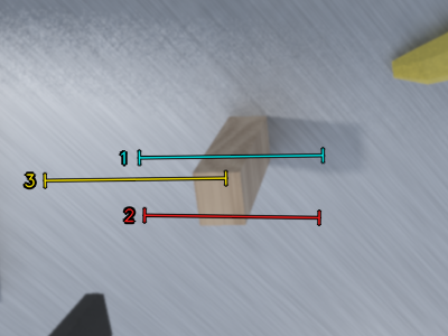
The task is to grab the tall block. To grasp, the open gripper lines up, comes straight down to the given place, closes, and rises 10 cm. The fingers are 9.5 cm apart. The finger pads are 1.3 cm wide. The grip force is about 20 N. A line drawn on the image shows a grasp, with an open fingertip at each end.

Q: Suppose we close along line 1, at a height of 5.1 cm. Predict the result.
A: It's held firmly, and lifts cleanly.
